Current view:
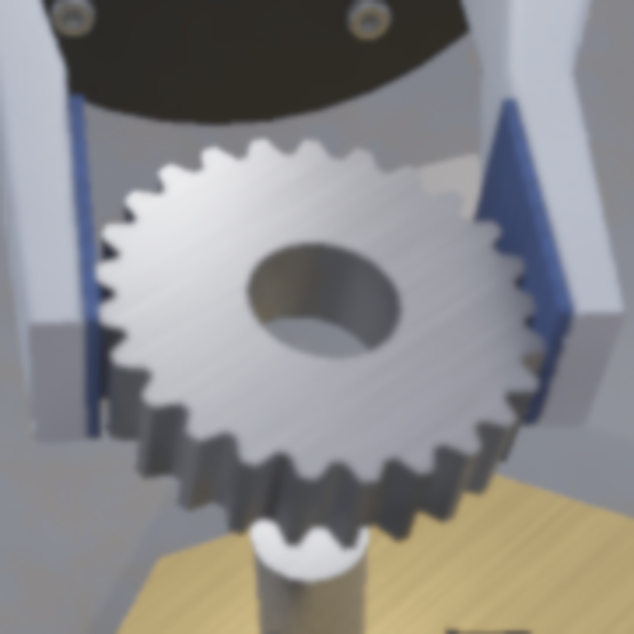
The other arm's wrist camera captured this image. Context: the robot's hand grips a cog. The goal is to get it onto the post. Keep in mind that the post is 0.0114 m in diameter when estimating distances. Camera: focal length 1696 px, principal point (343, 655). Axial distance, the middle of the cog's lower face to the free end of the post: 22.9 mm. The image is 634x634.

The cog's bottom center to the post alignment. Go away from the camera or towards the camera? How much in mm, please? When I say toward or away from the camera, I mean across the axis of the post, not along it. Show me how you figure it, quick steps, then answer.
Bottom at (307, 373), post at (310, 530)
Gap along the axis ≈ 22.9 mm
Pushed straight on, it lands at (309, 528)
Its miss has a component of 2.3 px away from the camera
Scale that way ≈ 8.35 px/mm
Offset = 2.3 / 8.35 = 0.3 mm
Answer: Towards, 0.3 mm
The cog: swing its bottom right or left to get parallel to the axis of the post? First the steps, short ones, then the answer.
Bottom at (307, 373)
10 mm back along its center line: (326, 291)
If it were straight, that would be at (306, 292)
The difference has a component of 20.0 px right
At about 12.31 px/mm, that's 20.0 / 12.31 = 1.6 mm
Its top leans asin(1.6 / 10) = 9° that way, so its bottom points left
Answer: Right
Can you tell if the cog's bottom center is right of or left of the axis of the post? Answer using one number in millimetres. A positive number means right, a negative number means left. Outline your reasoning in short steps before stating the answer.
Bottom at (307, 373), post at (310, 530)
Gap along the axis ≈ 22.9 mm
Pushed straight on, it lands at (309, 528)
Its miss has a component of 0.5 px left
Scale that way ≈ 10.24 px/mm
Offset = 0.5 / 10.24 = 0.0 mm
Answer: 0.0
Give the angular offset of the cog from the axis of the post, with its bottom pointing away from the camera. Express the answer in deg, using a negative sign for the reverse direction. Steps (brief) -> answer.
If it were straight, the cog would be seen about 41° from end-on
It's seen about 43° from end-on
Its top leans 43 - 41 = 2° away from the camera, so its bottom points towards the camera
Answer: -2
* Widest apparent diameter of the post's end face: 116 px
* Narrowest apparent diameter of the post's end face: 94 px
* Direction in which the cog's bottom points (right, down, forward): [-0.17, 0.53, 0.83]
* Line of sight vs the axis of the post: 35°
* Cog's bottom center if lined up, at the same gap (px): (308, 376)
